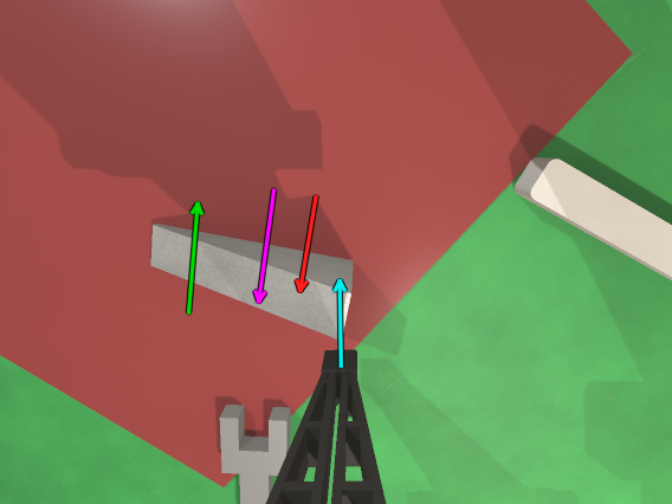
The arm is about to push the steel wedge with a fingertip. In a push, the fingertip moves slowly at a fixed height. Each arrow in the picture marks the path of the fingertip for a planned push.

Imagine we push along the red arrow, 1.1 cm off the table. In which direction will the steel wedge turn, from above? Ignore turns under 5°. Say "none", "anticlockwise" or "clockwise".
clockwise
